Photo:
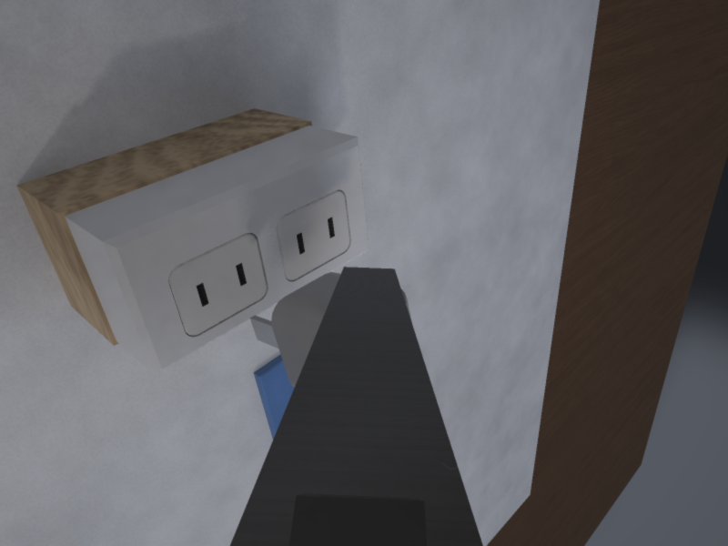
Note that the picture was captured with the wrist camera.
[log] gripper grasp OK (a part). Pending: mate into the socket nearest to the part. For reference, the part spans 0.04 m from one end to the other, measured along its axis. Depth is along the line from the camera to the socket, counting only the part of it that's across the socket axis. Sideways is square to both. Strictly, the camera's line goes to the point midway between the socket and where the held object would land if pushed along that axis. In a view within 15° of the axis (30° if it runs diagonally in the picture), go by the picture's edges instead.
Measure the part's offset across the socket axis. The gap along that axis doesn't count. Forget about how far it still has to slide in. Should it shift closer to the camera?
Yes
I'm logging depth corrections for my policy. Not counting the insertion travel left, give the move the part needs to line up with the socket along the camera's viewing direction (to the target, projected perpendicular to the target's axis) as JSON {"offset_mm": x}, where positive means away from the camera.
{"offset_mm": -2}
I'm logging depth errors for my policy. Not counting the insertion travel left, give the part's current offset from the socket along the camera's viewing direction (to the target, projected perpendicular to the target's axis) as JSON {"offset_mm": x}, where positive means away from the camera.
{"offset_mm": 2}
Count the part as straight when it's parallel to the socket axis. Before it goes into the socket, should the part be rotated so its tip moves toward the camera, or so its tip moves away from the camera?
It should be rotated so its tip moves toward the camera.
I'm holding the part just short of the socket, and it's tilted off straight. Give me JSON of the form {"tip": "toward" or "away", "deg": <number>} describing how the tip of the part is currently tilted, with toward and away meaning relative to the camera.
{"tip": "away", "deg": 9}
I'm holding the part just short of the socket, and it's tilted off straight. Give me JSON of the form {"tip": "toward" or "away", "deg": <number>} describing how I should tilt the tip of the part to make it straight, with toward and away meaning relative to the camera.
{"tip": "toward", "deg": 9}
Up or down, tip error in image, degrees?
Down 7°
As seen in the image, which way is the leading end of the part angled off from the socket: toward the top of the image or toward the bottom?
bottom
